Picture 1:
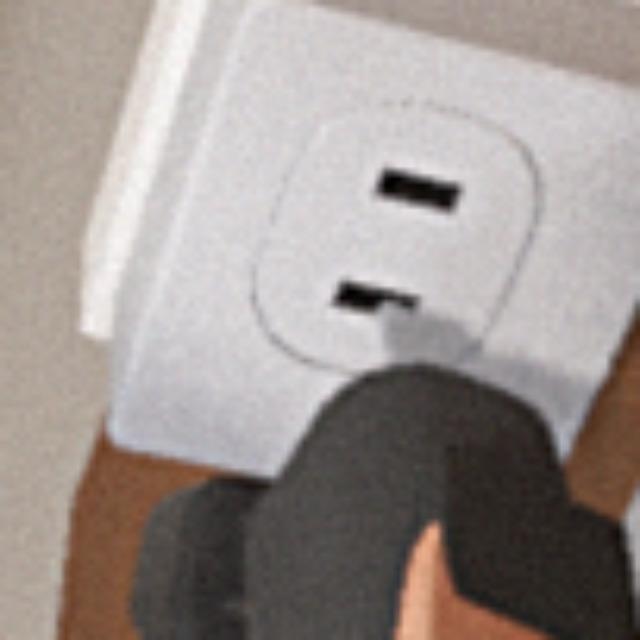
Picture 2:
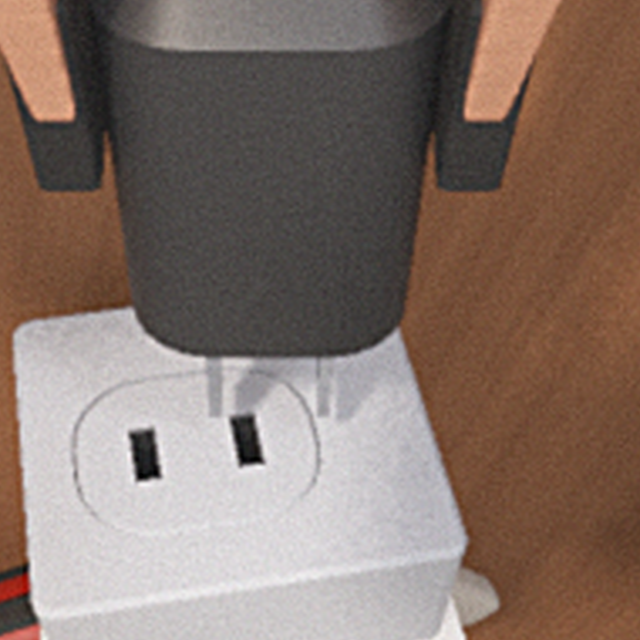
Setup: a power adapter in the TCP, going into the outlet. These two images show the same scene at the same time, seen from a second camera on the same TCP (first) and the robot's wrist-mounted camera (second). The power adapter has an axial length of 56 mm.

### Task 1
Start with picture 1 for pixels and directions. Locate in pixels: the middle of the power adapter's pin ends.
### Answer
[378, 367]
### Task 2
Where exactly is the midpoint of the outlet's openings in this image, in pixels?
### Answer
[396, 247]
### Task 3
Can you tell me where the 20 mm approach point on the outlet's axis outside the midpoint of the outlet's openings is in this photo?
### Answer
[420, 372]
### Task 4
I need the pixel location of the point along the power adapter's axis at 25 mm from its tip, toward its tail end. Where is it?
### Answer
[406, 543]
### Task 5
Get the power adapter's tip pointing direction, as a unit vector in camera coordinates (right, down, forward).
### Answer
[-0.11, -0.51, 0.86]
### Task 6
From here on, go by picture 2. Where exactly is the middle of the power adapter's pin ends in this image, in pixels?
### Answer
[269, 399]
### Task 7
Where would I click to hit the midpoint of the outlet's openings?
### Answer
[196, 446]
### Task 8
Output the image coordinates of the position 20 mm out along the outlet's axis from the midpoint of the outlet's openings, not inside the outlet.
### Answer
[185, 335]
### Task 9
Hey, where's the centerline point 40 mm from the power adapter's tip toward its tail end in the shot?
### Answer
[269, 112]
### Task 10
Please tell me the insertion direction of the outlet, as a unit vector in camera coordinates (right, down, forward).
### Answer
[0.00, 0.53, 0.85]
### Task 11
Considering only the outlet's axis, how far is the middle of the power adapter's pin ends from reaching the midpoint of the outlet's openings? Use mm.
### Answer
6 mm
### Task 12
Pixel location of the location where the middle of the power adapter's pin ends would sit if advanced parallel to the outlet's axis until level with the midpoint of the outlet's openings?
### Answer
[269, 432]
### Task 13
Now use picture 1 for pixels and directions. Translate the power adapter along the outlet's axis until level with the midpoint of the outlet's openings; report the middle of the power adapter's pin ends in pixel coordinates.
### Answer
[371, 328]
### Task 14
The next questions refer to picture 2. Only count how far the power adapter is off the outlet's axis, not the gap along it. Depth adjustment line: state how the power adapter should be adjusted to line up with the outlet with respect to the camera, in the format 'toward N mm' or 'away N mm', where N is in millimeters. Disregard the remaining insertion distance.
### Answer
toward 2 mm
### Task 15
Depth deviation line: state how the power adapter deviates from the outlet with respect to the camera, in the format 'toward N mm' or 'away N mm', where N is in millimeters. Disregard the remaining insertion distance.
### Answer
away 2 mm
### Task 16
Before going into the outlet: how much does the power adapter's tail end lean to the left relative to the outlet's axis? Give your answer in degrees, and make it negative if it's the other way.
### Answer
0
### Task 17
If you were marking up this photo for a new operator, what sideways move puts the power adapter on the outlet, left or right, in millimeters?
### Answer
Left, 9 mm
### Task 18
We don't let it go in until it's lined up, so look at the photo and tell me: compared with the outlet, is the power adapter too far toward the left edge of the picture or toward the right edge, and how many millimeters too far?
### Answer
Toward the right edge, 9 mm
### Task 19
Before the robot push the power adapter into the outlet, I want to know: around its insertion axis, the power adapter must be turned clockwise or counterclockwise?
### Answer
Counterclockwise
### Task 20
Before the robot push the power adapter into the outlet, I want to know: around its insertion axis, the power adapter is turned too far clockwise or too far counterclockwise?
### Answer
Too far clockwise
